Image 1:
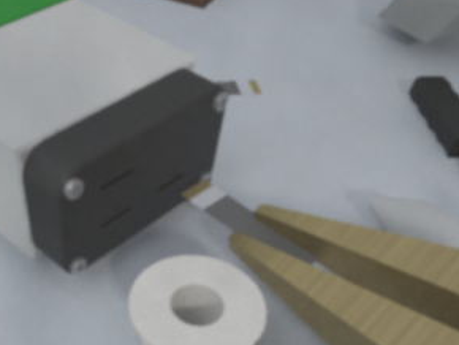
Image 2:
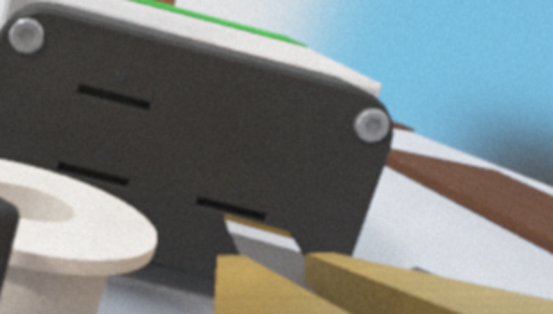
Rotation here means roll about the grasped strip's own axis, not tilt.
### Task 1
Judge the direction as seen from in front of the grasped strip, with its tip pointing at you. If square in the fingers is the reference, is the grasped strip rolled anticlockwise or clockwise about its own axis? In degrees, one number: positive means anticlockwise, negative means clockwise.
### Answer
18
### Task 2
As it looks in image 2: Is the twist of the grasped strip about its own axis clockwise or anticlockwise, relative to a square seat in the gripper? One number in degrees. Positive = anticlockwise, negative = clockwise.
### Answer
-18
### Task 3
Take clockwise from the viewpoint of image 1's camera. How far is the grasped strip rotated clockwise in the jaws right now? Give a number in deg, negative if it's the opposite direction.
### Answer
18
